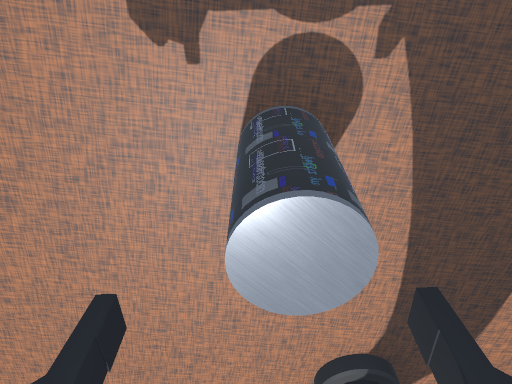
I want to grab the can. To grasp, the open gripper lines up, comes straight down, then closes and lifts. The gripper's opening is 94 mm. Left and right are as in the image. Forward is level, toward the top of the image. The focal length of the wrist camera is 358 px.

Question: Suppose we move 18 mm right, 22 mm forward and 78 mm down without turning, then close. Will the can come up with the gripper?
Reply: No.
